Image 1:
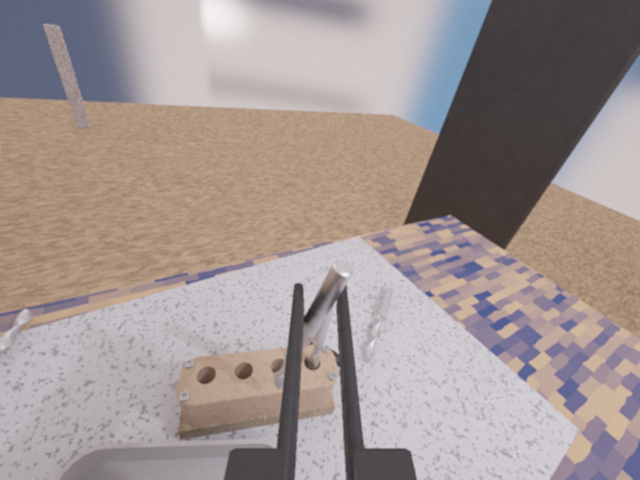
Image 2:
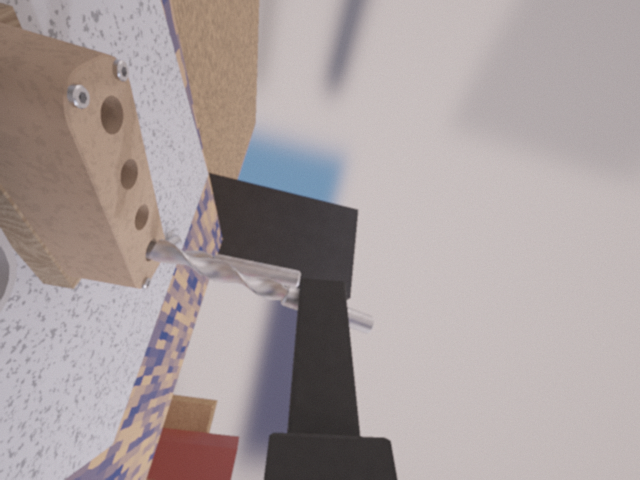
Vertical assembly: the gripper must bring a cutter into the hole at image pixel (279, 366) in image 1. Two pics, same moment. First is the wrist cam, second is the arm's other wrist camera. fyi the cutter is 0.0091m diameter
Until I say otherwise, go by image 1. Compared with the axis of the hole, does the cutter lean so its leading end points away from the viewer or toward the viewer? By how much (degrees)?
0°
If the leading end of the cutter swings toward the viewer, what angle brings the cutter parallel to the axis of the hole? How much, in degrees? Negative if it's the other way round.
0
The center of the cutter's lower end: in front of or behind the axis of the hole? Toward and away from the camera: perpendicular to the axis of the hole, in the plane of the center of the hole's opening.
in front
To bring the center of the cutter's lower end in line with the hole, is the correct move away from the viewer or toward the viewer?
away
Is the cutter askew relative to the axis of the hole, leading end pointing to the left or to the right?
left
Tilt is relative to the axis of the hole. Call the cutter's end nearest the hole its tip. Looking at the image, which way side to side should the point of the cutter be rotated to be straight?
Right
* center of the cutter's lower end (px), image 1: [277, 382]
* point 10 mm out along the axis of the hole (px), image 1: [280, 358]
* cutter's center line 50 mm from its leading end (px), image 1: [304, 335]
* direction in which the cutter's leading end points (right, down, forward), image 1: [-0.35, 0.75, 0.56]
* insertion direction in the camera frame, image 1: [-0.16, 0.80, 0.58]
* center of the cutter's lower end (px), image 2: [154, 248]
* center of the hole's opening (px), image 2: [142, 217]
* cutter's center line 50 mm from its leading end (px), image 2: [273, 290]
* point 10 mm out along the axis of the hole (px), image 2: [165, 222]
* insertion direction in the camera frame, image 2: [-0.96, -0.22, -0.15]
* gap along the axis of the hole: 13 mm
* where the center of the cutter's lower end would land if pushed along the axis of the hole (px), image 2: [118, 240]
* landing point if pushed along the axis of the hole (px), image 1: [275, 393]
